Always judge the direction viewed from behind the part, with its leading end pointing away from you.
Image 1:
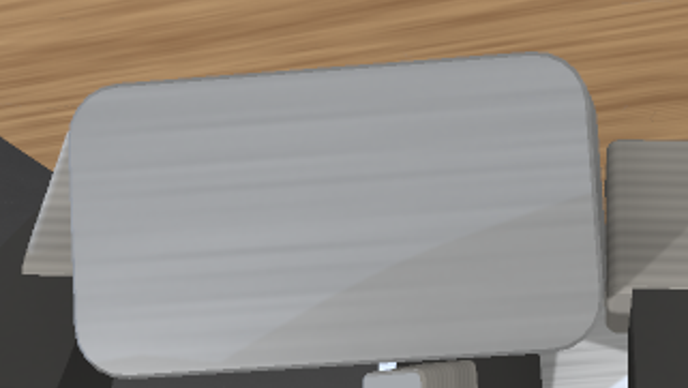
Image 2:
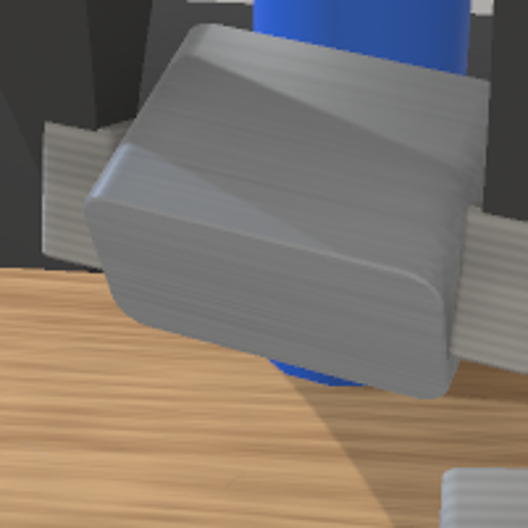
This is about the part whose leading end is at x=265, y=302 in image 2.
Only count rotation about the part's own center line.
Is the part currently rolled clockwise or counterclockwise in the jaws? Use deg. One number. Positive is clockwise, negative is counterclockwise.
-5
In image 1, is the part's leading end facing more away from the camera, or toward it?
Away
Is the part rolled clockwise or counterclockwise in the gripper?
Counterclockwise
